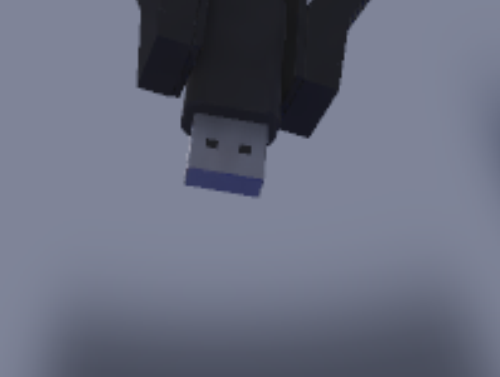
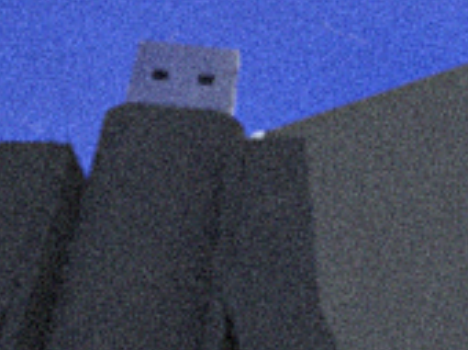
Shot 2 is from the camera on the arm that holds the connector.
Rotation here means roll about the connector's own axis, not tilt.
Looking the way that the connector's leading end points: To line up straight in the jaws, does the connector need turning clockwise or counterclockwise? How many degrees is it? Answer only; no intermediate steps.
counterclockwise, 10°

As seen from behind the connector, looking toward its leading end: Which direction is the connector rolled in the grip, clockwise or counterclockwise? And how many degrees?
clockwise, 10°

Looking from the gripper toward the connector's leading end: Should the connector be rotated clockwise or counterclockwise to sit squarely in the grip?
counterclockwise

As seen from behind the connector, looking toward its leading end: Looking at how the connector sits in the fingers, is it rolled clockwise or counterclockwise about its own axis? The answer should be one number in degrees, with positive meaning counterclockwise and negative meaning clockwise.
-10
